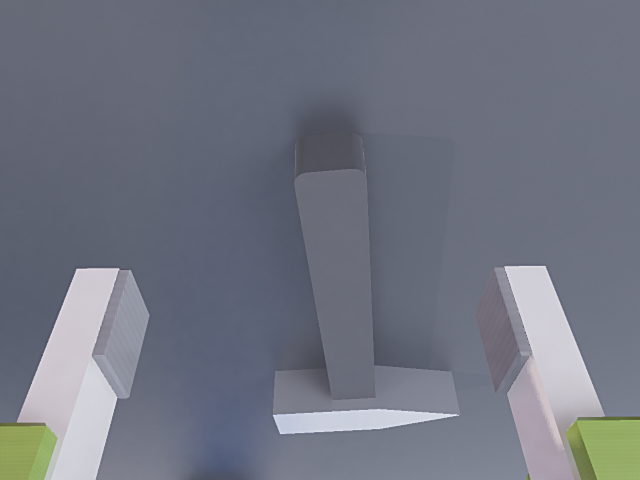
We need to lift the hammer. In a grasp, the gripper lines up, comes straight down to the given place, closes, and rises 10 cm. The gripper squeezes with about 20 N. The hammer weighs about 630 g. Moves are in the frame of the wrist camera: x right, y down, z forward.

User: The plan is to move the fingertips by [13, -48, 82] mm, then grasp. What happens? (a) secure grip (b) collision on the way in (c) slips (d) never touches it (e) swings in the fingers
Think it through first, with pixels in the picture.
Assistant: Open fingertips: [253, 140] and [447, 139]
Their height above the table: 5 mm
Way in: clear.
The fingers overlap it by 17 mm from their tips.
Width at the pads: 25 mm
Once gripped, the pads press on it head-on.
Weight: about 630 g
Center of mass: [347, 391], 181 mm horizontally from the middle of where it's gripped
That's more twist than the pads can resist.
Answer: e

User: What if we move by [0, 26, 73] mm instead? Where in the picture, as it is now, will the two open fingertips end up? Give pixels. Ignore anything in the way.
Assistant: [213, 345] and [417, 343]

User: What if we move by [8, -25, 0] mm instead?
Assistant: [181, 171] and [522, 170]
